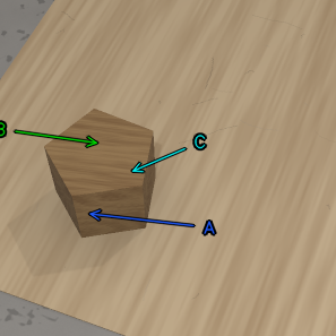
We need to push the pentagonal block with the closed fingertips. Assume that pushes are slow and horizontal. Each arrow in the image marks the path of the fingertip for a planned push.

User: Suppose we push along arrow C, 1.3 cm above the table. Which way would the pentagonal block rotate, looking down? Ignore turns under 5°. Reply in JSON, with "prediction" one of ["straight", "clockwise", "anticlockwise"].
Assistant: {"prediction": "straight"}
